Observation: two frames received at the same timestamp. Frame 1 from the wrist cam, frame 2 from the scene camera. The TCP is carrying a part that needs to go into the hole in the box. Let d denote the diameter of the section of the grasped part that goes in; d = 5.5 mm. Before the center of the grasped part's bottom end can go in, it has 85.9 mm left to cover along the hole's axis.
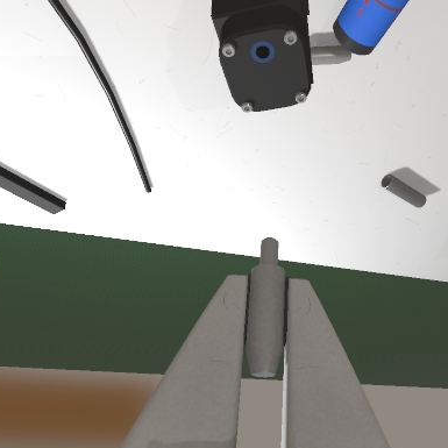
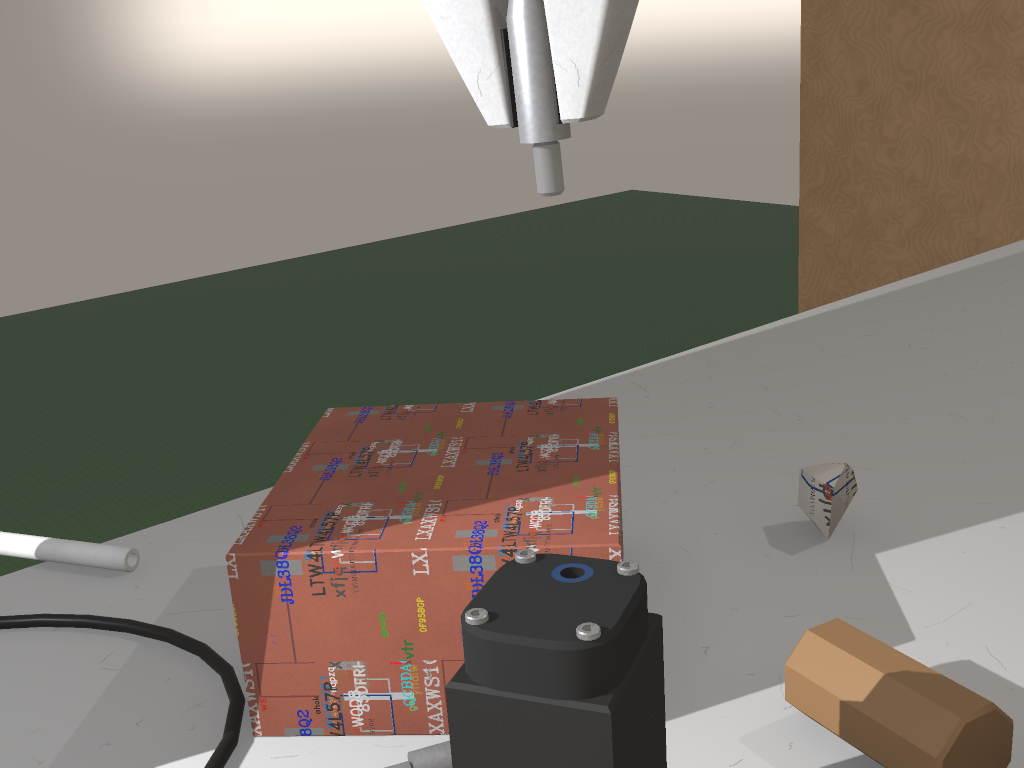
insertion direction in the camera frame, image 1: [-0.02, -0.90, 0.44]
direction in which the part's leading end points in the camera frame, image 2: [0.12, 0.96, 0.26]
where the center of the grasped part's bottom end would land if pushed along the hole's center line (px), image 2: (572, 577)
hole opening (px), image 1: (262, 52)
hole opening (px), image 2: (572, 572)
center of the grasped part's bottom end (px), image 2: (551, 195)
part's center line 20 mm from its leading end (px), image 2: (540, 94)
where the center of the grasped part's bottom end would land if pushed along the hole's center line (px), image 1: (265, 56)
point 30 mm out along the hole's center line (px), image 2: (565, 449)
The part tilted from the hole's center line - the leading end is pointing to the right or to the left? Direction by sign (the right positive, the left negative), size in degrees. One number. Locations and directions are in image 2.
3
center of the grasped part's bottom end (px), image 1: (269, 240)
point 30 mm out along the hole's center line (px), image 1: (263, 106)
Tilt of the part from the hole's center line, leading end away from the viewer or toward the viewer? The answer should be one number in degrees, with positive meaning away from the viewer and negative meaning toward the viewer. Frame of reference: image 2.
-2
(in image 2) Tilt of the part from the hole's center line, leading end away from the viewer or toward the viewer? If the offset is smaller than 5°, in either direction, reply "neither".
neither
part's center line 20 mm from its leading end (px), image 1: (266, 299)
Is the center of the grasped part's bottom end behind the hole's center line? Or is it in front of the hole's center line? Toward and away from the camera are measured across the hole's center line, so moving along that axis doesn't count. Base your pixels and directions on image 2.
in front
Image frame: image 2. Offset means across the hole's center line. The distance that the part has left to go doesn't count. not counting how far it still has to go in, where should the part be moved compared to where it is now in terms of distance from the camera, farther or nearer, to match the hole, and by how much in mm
farther, 2.2 mm
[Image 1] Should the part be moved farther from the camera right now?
No
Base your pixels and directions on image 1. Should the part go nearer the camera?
Yes
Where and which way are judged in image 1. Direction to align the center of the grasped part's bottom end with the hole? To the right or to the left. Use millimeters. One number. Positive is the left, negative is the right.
1.1
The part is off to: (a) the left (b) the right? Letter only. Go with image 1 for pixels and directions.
b
